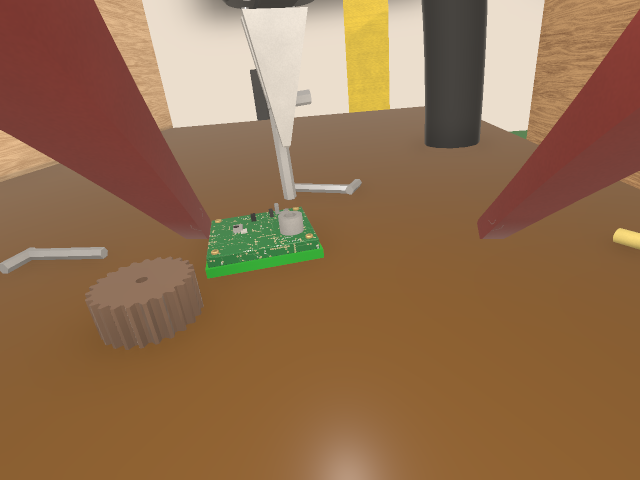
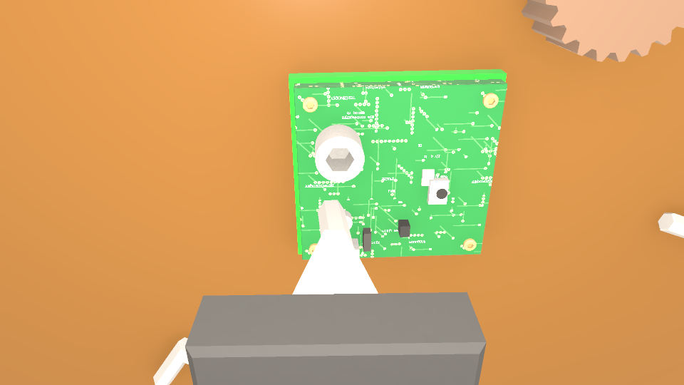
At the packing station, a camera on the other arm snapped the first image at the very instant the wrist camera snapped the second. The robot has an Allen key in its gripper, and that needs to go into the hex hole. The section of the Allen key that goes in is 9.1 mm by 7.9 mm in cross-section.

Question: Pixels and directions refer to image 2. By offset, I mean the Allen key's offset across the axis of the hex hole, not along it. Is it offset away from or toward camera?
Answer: Away
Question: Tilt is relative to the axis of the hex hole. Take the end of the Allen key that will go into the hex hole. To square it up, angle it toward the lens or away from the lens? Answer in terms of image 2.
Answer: Toward the lens
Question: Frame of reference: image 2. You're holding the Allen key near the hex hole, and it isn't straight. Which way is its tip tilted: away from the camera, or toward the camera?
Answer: away
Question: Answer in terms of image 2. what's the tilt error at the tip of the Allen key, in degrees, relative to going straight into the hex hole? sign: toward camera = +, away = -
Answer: -5°
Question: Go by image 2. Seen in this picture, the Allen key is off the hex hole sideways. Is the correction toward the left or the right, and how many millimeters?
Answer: Toward the right, 4.6 mm
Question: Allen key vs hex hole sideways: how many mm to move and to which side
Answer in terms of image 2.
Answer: 4.6 mm, right
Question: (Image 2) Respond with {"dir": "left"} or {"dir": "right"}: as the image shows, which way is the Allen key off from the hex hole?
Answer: {"dir": "left"}
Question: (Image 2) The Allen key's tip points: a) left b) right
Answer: a
